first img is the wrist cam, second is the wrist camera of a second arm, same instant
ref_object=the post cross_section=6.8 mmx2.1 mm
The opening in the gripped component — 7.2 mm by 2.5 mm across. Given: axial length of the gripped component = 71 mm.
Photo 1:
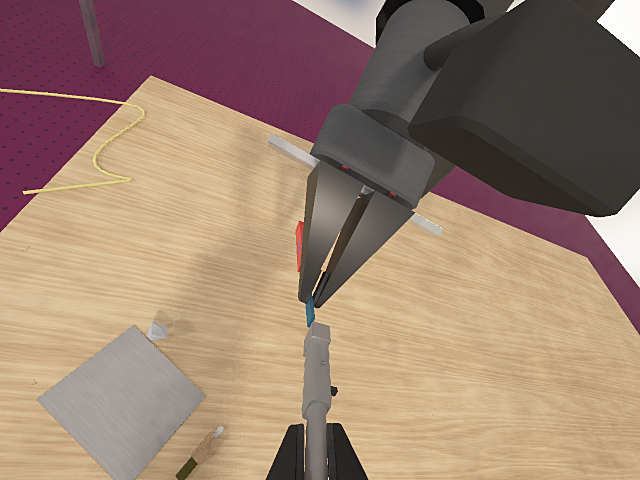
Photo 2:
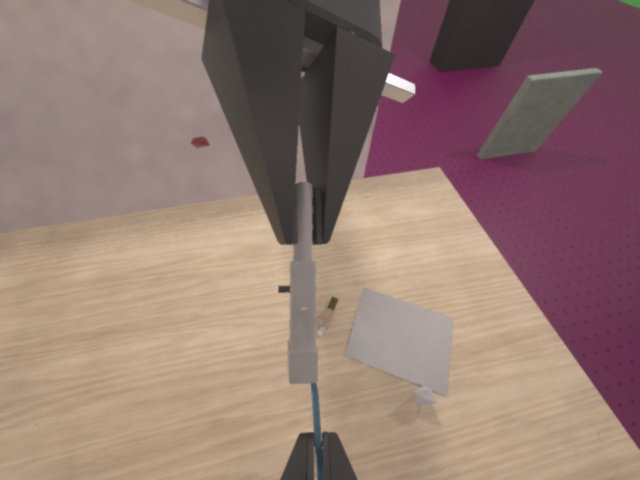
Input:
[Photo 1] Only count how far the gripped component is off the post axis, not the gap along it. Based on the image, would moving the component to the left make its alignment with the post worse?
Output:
No

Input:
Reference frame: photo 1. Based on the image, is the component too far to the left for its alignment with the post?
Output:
No

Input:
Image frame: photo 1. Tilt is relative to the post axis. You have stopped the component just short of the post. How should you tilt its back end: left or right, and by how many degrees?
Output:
Right, 5.9°

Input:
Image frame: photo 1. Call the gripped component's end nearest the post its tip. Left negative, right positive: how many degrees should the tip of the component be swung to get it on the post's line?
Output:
-5.9°

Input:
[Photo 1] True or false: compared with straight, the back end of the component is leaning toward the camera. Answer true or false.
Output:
false

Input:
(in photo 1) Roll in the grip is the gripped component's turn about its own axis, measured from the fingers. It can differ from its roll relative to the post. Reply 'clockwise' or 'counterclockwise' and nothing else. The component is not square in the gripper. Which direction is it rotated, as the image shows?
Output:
clockwise

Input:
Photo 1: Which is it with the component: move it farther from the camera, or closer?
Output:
Move it closer to the camera, 4.5 mm.

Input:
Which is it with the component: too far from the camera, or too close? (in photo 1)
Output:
Too far from the camera, 4.5 mm.
